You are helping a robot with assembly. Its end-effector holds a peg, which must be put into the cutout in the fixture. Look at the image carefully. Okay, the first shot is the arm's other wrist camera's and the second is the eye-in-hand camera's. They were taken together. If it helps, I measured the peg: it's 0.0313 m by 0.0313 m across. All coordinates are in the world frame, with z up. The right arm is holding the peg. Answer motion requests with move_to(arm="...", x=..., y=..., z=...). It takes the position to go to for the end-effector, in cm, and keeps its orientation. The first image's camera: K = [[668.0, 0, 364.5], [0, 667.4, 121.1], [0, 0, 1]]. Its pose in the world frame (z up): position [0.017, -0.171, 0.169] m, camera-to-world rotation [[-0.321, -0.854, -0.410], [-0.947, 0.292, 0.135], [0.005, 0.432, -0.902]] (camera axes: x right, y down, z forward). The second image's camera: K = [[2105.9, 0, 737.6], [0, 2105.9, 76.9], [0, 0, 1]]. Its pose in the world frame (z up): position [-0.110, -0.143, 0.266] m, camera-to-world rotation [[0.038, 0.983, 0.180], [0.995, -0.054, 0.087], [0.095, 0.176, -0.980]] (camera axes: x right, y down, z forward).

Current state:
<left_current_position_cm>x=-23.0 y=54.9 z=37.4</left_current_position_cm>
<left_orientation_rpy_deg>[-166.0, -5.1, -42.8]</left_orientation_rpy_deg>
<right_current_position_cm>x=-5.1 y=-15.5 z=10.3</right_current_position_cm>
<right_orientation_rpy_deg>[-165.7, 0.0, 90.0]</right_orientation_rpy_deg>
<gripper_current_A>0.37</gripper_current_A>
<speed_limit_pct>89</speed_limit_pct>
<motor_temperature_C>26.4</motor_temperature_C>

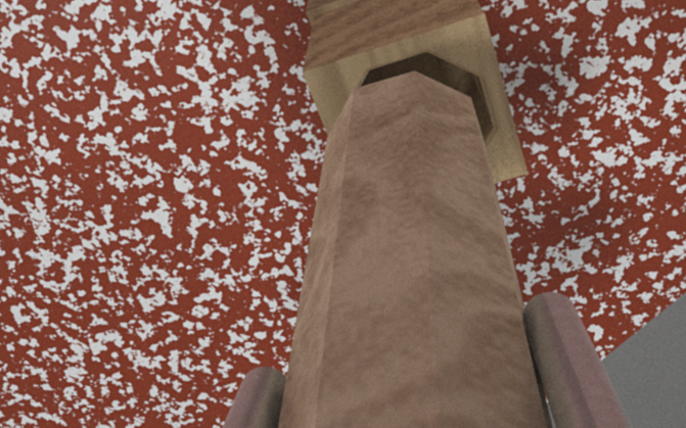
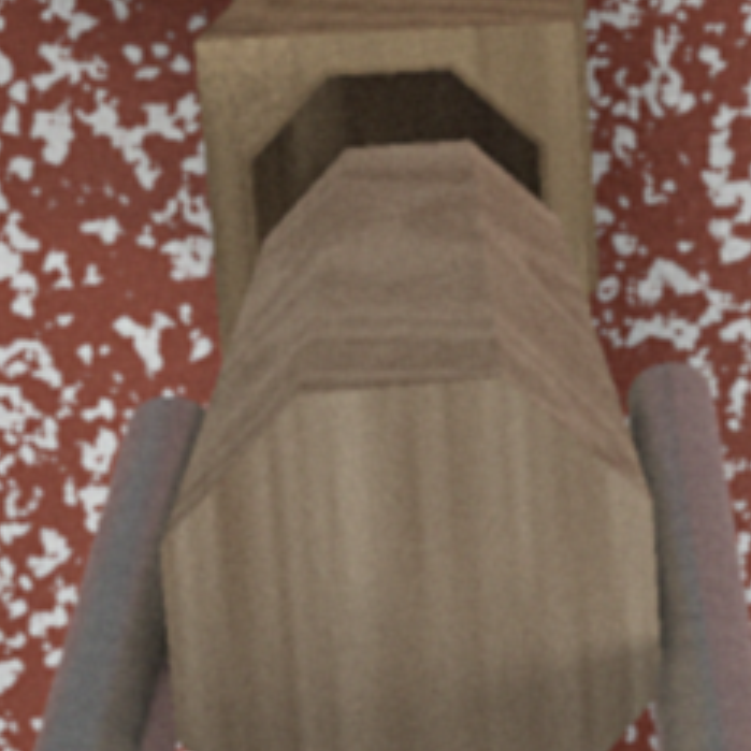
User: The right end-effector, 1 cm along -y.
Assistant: move_to(arm="right", x=-5.1, y=-16.5, z=10.3)
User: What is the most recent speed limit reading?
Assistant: 89%
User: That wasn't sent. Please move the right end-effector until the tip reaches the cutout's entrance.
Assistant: move_to(arm="right", x=-5.5, y=-15.8, z=8.7)
